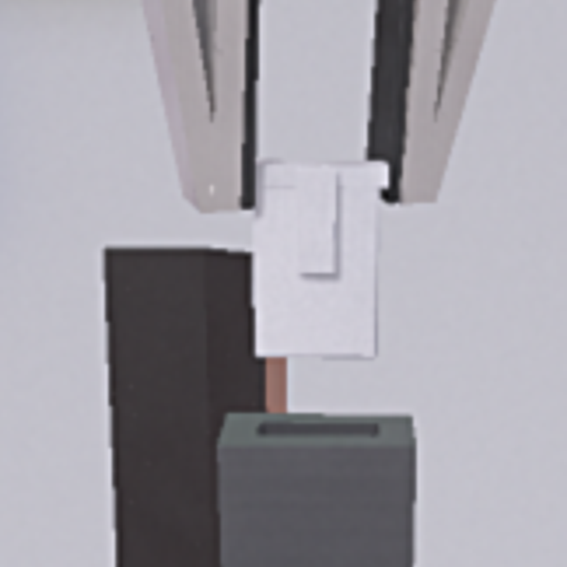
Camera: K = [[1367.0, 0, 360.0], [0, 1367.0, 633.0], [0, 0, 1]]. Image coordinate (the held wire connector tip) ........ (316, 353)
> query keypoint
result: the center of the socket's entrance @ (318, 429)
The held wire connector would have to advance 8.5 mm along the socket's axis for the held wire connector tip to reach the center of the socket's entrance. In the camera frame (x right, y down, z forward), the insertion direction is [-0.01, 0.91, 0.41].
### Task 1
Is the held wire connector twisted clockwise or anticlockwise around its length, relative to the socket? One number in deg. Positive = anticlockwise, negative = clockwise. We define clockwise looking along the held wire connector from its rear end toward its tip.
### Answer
0
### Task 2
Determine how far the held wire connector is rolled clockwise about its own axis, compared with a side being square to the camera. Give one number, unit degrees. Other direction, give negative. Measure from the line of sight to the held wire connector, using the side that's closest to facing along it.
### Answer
1
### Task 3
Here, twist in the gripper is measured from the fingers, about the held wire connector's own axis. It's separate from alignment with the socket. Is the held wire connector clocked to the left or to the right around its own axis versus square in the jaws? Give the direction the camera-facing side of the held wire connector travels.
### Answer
Left
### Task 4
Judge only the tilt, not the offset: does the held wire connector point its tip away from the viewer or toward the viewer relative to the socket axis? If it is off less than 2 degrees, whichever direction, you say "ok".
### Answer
ok
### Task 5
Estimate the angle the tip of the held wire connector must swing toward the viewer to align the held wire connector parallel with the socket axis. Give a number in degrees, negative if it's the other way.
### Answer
0
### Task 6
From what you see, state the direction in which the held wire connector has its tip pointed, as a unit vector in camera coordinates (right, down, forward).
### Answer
[-0.01, 0.92, 0.40]
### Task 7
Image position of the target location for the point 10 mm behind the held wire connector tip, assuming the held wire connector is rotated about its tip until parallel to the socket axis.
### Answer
(316, 258)
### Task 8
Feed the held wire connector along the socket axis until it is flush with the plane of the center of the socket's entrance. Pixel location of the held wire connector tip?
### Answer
(316, 429)
